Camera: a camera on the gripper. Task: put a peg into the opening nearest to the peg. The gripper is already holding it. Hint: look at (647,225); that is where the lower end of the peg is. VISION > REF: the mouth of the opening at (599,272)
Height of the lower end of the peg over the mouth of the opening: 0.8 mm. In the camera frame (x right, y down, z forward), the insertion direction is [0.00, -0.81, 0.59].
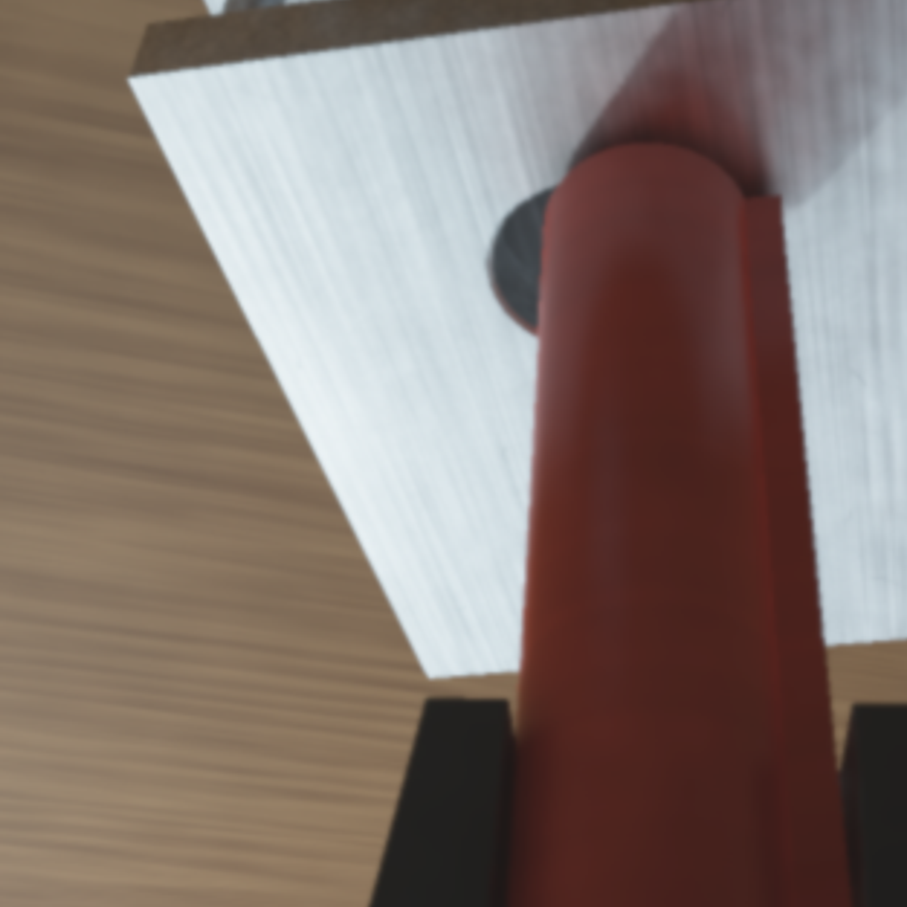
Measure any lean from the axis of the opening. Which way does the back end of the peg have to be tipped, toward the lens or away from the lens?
Away from the lens
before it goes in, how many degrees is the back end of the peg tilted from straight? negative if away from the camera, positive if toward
+2°
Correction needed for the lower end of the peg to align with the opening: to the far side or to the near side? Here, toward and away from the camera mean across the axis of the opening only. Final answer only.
far side
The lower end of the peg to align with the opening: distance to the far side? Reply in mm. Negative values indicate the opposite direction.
6.3
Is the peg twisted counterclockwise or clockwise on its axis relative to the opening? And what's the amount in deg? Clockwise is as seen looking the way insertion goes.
clockwise, 2 degrees
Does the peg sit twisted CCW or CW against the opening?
It sits twisted 2° CW.
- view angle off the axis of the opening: 41 degrees
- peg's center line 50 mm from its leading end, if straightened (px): (638,707)
